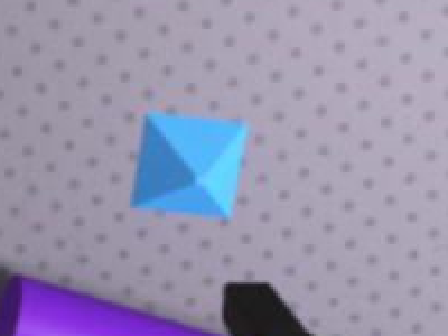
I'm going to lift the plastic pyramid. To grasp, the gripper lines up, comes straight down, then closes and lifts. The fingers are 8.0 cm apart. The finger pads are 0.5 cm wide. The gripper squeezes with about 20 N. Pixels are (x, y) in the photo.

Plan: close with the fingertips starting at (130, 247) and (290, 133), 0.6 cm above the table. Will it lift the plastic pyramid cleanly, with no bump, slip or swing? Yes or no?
No
